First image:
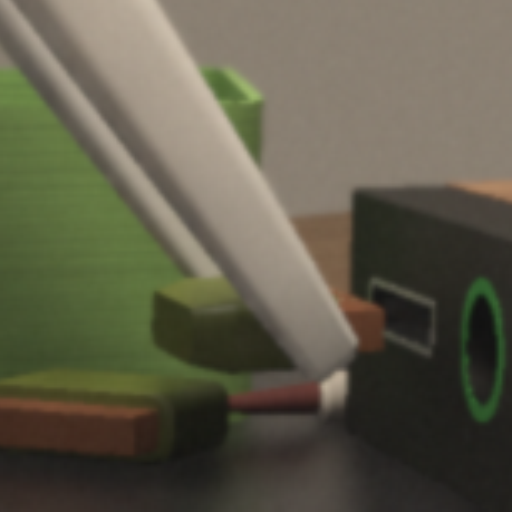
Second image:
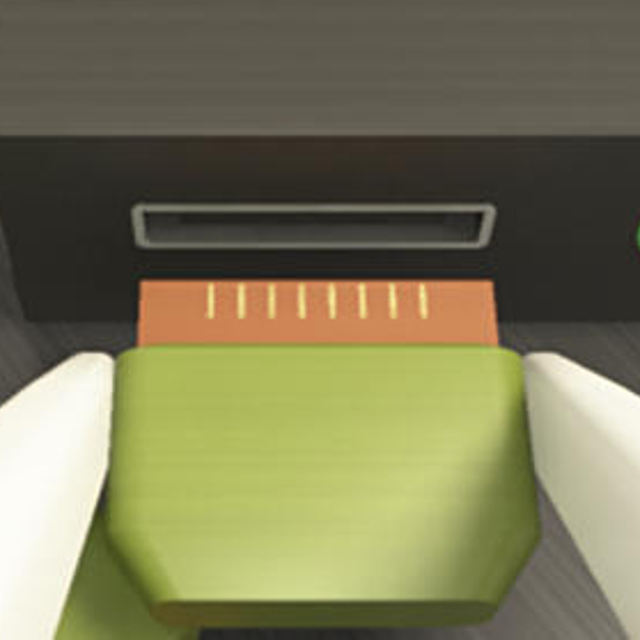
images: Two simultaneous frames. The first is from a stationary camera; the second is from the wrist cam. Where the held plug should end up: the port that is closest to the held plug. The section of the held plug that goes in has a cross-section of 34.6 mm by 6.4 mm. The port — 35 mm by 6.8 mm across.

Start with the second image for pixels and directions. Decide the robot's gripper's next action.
It's lined up and straight, so push it straight in.
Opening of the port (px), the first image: (400, 315)
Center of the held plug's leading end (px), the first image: (355, 316)
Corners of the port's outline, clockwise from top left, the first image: (372, 283), (431, 306), (430, 350), (371, 324)
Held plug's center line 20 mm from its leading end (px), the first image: (236, 323)
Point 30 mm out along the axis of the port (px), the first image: (223, 324)
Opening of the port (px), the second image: (312, 226)
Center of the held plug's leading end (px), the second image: (315, 294)
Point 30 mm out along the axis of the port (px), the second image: (320, 516)
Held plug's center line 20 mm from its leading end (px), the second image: (320, 492)
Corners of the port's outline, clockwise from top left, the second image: (141, 210), (485, 210), (477, 242), (146, 242)
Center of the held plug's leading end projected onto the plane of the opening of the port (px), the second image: (313, 225)
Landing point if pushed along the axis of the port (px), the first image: (400, 314)
